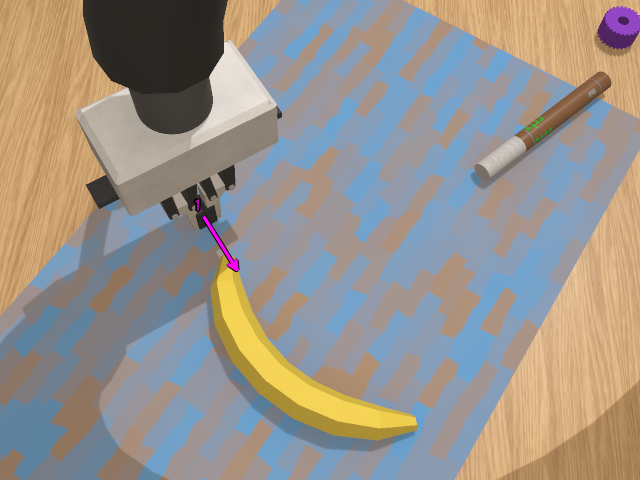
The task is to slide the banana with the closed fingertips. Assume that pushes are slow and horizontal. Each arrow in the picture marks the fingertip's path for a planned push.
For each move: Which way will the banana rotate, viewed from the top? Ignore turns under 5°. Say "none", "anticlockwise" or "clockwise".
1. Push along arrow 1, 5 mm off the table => none
